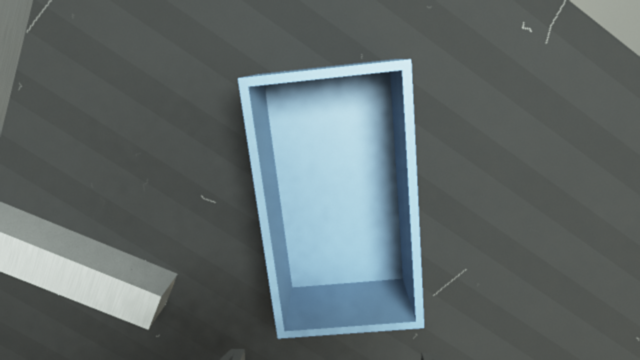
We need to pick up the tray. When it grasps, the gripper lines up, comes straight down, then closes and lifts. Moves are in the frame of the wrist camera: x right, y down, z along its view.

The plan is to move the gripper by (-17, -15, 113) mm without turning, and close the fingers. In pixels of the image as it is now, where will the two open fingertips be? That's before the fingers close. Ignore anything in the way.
(248, 254) and (346, 256)

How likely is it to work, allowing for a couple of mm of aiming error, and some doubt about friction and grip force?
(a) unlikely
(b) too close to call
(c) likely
c

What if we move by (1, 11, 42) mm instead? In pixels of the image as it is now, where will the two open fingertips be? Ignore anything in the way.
(263, 342) and (399, 344)

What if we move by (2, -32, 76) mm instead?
(274, 233) and (389, 235)

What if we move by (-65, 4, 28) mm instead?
(92, 337) and (237, 340)

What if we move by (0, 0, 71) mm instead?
(269, 298) and (387, 300)

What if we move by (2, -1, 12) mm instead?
(256, 340) and (419, 343)

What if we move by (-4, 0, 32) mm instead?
(248, 325) and (392, 327)
